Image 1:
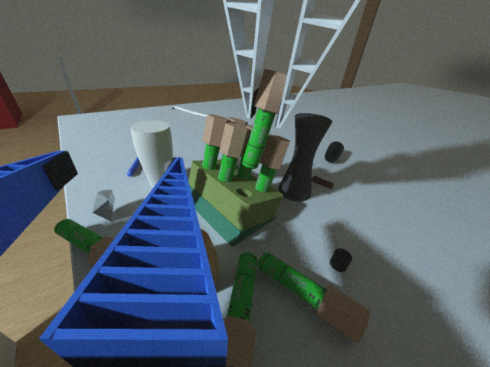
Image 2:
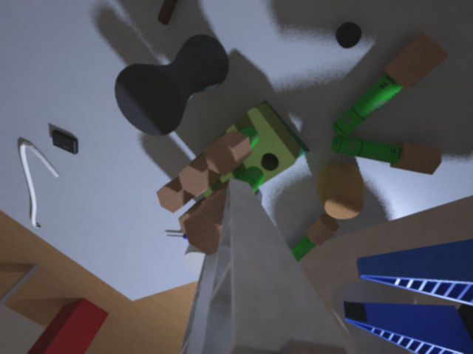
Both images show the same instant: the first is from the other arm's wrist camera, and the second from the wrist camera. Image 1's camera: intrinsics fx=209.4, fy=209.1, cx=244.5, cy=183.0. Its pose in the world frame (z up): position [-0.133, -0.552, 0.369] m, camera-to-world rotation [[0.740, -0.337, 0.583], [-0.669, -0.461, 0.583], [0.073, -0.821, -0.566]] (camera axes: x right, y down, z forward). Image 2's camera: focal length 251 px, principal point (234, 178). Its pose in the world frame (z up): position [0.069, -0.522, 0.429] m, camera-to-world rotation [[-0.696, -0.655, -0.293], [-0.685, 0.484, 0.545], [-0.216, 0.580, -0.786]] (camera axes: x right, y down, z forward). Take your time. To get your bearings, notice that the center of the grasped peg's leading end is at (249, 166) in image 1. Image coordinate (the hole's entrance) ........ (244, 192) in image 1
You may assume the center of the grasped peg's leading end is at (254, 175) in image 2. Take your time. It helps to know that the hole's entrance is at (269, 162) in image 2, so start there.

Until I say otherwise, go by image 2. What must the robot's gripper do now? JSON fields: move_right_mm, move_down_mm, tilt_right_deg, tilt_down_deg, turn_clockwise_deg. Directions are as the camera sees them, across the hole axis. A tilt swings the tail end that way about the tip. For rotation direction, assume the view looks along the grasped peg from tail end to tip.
{"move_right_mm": 4.3, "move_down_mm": -1.8, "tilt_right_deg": 0, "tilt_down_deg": 1, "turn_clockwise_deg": 0}
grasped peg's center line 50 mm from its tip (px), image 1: (265, 116)
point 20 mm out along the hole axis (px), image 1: (249, 175)
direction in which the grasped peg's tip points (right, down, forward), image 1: [-0.28, 0.87, 0.40]
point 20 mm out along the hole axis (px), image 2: (262, 170)
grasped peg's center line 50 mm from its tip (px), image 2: (230, 203)
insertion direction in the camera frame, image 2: [0.39, -0.39, 0.83]
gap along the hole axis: 27.8 mm
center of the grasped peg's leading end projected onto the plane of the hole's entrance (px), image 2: (264, 163)
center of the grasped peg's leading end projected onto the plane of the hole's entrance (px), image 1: (242, 190)
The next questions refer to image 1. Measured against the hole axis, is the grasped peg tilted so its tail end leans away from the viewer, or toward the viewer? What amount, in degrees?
0°
